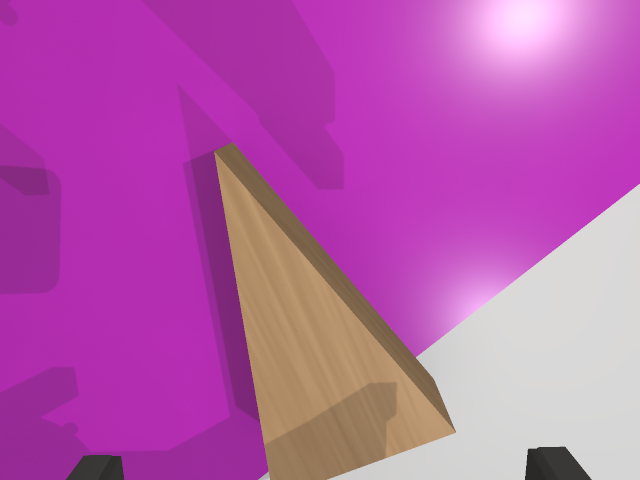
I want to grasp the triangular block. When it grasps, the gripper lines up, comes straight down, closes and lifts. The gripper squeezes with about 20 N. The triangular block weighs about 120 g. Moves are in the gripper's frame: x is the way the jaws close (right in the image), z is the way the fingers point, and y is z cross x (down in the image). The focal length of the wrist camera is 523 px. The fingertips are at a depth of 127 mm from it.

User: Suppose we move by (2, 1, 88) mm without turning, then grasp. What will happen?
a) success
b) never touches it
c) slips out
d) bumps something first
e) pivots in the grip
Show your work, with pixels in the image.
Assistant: Open fingertips: (208, 327) and (447, 323)
Their height above the table: 20 mm
Way in: clear.
The fingers overlap it by 21 mm from their tips.
Width at the pads: 53 mm
Once gripped, the pads press on it about 15° from head-on.
Weight: about 120 g
Center of mass: (318, 348), 10 mm horizontally from the middle of where it's gripped
The pads can hold that.
Answer: a
